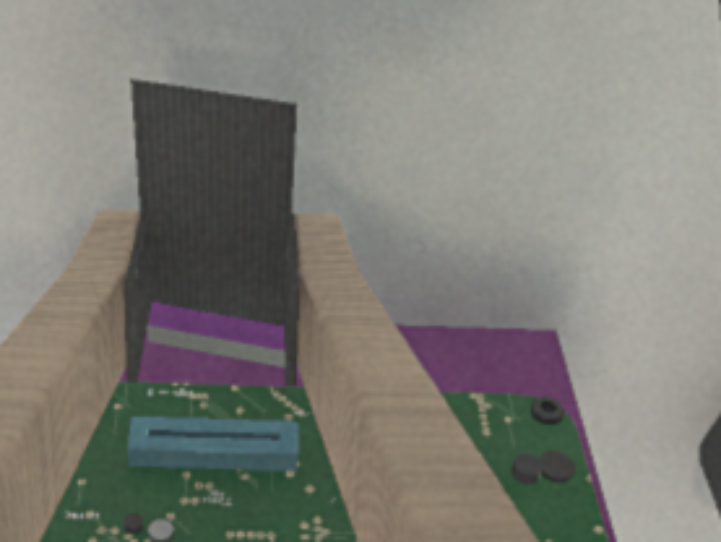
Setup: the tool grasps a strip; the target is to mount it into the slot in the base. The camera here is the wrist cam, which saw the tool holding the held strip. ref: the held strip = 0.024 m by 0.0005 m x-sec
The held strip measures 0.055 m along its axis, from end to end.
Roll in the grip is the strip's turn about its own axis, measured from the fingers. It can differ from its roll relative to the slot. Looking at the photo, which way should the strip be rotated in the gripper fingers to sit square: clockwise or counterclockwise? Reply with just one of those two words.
counterclockwise

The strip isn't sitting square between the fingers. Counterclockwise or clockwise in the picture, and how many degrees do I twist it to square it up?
Counterclockwise, 13°

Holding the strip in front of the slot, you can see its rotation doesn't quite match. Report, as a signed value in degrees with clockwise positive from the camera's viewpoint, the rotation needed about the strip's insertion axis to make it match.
-13 degrees

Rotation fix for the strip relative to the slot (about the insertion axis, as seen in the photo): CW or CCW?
CCW

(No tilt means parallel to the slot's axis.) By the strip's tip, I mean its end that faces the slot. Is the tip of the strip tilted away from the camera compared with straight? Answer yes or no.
yes

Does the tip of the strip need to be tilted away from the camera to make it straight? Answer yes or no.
no

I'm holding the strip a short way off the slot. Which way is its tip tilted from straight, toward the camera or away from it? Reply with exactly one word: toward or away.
away

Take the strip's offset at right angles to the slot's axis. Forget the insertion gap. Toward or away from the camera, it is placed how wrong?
Too much toward the camera

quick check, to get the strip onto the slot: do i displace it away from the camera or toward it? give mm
away from the camera, 7 mm

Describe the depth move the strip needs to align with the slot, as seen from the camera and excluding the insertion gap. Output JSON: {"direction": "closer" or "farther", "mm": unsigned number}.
{"direction": "farther", "mm": 7}
